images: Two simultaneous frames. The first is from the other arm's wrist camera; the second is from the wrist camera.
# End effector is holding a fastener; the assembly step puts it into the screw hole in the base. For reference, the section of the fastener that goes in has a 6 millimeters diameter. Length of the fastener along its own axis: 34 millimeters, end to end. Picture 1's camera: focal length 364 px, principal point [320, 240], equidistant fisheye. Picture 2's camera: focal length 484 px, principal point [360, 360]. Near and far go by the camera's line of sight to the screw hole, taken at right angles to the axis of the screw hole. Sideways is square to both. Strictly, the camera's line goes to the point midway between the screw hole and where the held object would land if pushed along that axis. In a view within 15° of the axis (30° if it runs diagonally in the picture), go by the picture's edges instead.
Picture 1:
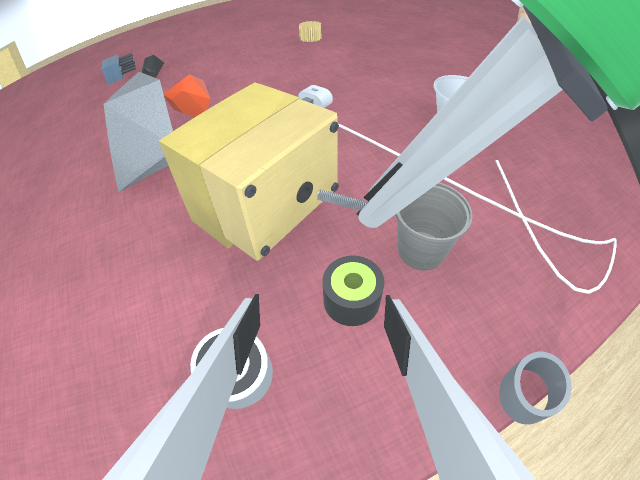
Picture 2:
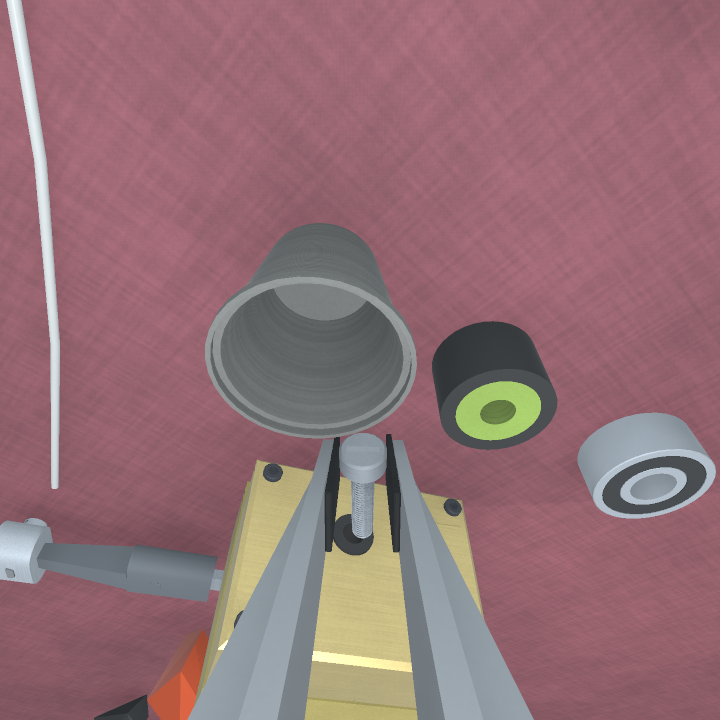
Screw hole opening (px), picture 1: [305, 192]
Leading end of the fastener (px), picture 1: [318, 194]
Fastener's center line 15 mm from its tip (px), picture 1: [345, 201]
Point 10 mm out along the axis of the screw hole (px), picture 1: [320, 200]
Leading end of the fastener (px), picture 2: [362, 529]
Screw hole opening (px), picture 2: [353, 533]
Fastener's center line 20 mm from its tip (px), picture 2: [362, 485]
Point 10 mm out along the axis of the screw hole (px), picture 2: [364, 515]
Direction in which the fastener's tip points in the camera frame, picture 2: [0.00, 0.78, 0.63]
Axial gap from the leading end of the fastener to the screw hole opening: 0.92 cm
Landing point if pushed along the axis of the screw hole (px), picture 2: [352, 545]
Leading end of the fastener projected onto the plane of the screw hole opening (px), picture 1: [305, 187]
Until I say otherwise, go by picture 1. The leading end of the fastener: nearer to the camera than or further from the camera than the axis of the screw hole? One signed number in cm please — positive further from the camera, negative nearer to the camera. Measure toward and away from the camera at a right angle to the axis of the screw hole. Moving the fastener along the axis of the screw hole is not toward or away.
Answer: -0.30
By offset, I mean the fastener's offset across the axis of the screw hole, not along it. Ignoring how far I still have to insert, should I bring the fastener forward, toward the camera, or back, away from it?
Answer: I should bring it back.
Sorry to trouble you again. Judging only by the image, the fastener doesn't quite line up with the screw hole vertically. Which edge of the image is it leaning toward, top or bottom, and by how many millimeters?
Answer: Top, 2.6 mm
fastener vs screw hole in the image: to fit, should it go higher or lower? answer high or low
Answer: low
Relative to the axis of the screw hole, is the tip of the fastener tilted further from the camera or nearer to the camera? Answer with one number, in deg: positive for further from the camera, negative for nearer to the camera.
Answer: -12
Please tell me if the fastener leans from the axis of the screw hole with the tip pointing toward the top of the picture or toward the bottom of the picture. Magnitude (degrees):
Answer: 14° down
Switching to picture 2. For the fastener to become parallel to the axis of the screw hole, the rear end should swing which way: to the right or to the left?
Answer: Right
